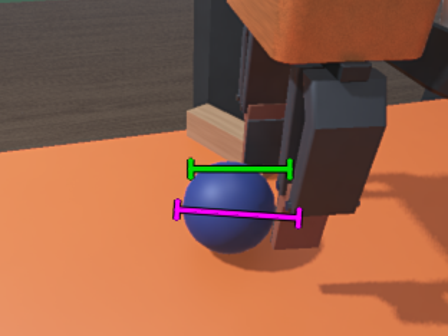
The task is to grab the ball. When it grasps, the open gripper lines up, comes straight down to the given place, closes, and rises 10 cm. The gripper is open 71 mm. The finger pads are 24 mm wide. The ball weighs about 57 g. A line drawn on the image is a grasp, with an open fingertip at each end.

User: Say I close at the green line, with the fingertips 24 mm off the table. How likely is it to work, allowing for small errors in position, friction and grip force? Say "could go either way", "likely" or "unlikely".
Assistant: unlikely
